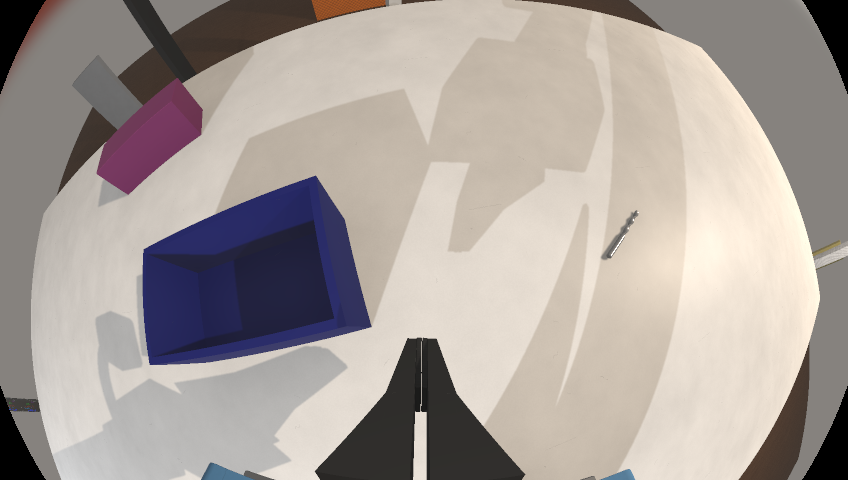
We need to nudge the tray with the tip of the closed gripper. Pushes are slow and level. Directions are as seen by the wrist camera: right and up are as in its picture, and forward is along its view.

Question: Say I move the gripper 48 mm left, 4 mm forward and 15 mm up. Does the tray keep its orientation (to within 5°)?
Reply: Yes.

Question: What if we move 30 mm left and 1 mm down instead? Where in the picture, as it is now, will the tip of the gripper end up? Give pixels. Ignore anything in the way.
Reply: (353, 350)
